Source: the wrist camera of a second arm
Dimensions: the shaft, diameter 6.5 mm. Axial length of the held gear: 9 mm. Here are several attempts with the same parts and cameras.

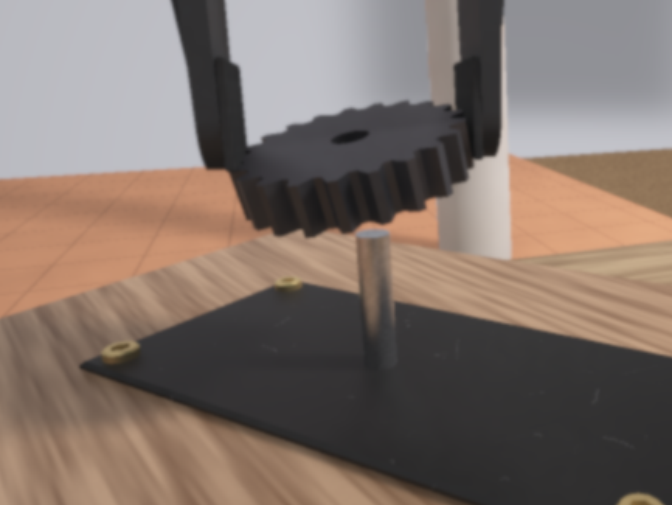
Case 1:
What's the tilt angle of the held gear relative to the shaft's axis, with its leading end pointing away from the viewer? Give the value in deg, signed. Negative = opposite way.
10
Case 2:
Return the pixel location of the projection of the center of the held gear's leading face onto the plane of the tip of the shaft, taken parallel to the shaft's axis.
(365, 231)
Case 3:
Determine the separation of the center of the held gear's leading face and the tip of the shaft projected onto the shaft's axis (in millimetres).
9.6

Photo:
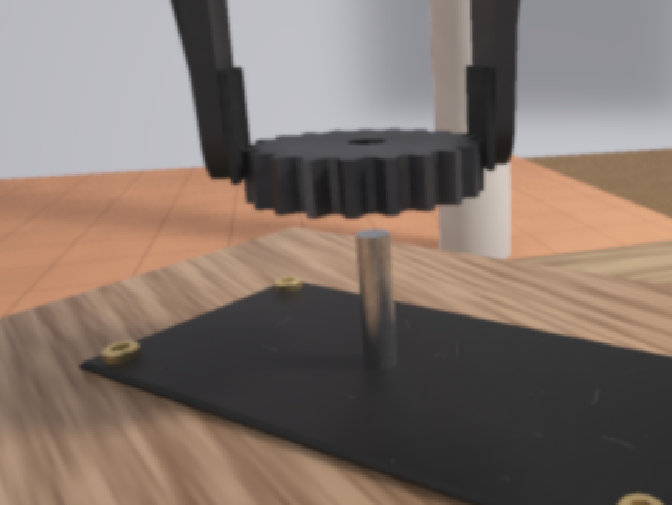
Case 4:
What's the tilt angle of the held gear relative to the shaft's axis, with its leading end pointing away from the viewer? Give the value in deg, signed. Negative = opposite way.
0
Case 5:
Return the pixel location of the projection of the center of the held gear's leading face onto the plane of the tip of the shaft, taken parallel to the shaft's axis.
(372, 233)
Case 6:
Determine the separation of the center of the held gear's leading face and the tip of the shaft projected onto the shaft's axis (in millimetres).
8.4

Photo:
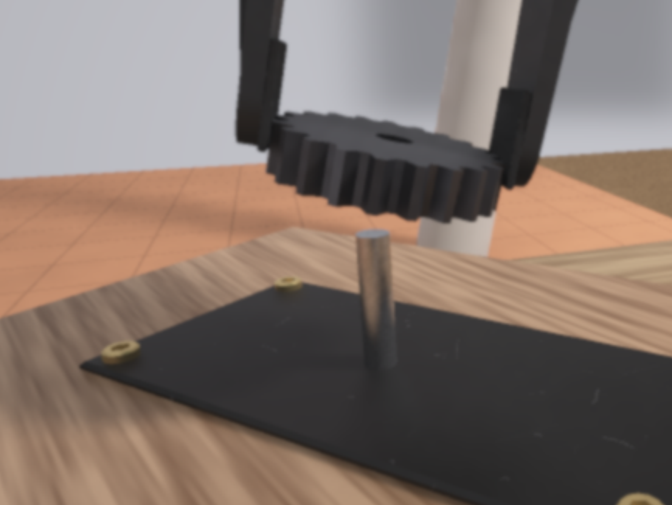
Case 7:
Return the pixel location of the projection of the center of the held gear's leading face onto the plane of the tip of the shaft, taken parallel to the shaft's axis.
(388, 230)
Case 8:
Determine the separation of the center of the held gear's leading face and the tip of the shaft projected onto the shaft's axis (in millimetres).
8.9

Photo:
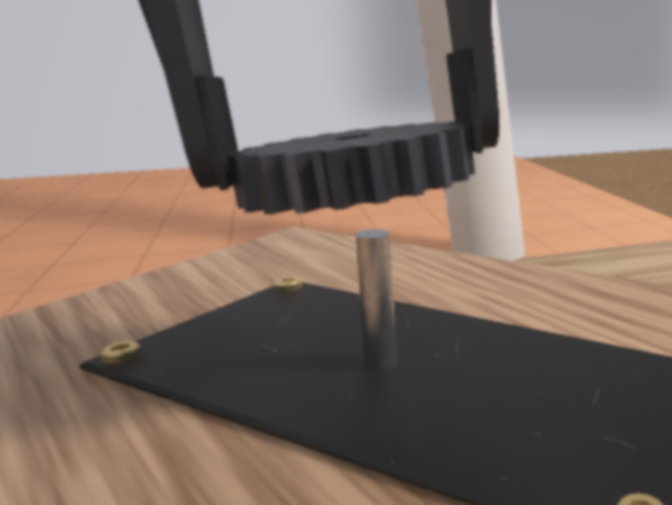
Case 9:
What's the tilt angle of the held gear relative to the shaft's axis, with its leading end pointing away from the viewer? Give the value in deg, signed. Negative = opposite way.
-3
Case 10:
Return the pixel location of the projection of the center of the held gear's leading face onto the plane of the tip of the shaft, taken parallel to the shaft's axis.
(364, 234)
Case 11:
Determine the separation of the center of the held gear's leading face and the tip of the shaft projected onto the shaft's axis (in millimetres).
9.3

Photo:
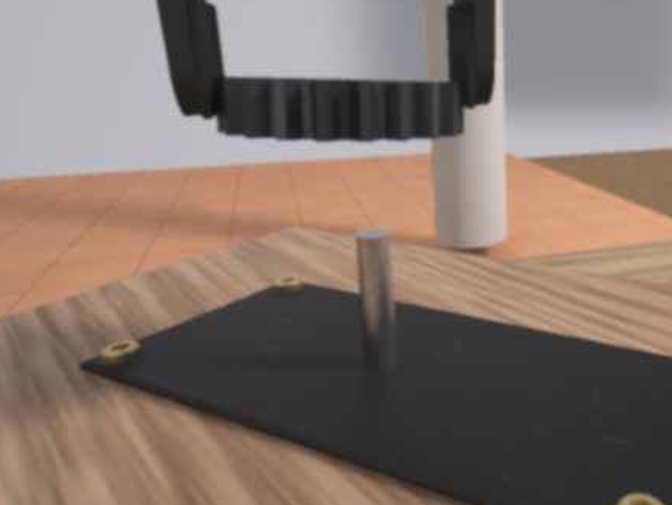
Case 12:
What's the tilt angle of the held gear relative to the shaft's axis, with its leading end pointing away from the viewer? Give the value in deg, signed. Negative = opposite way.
-2
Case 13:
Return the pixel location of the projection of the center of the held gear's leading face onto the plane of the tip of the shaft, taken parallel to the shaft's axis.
(353, 233)
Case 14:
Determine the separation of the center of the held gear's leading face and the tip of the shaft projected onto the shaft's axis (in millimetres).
19.7

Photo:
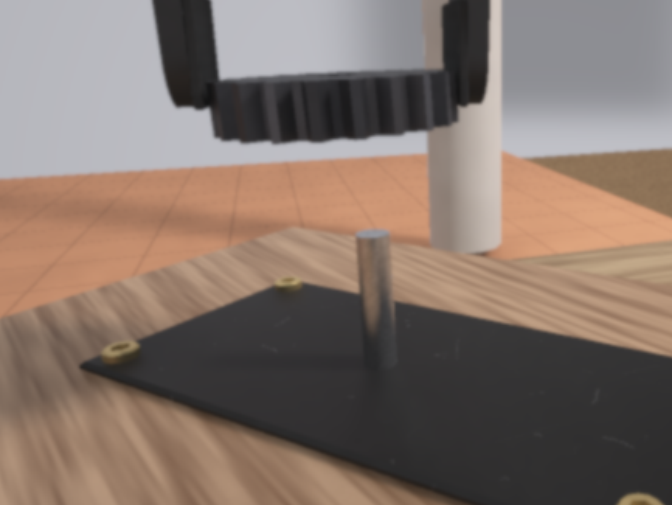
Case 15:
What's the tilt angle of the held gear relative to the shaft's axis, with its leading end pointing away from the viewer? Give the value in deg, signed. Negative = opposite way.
0
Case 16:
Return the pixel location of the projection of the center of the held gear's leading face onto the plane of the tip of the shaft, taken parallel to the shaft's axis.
(349, 232)
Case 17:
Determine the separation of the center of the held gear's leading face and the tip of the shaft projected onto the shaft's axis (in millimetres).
20.5

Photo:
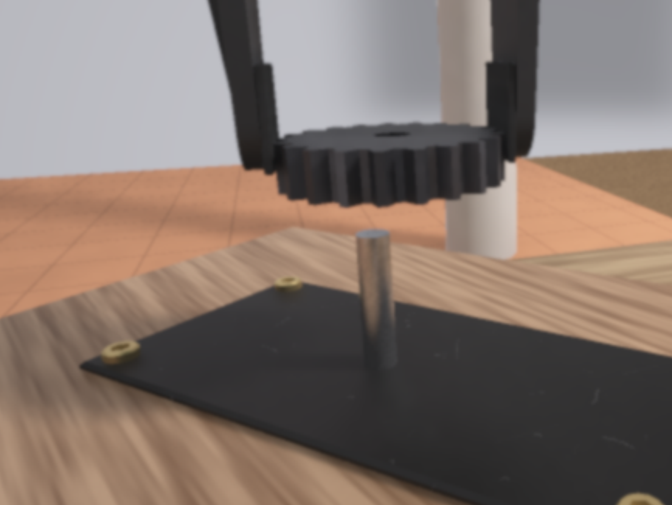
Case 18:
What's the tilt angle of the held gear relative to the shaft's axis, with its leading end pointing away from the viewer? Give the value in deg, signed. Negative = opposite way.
0
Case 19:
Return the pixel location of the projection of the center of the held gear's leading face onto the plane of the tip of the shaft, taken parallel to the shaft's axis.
(397, 226)
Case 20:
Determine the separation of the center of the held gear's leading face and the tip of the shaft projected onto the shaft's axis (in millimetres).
9.1

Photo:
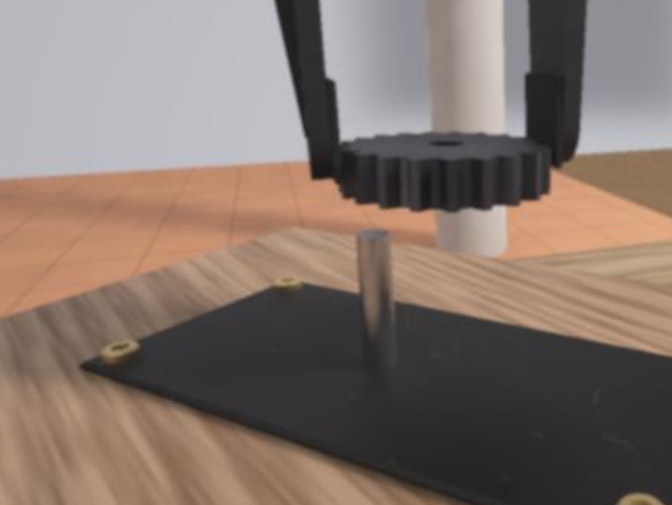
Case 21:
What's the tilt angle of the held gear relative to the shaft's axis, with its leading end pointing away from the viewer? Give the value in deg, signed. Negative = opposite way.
0
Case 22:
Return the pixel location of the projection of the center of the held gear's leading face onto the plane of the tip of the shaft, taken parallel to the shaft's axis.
(447, 217)
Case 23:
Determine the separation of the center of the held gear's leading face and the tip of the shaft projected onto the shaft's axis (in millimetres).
6.3
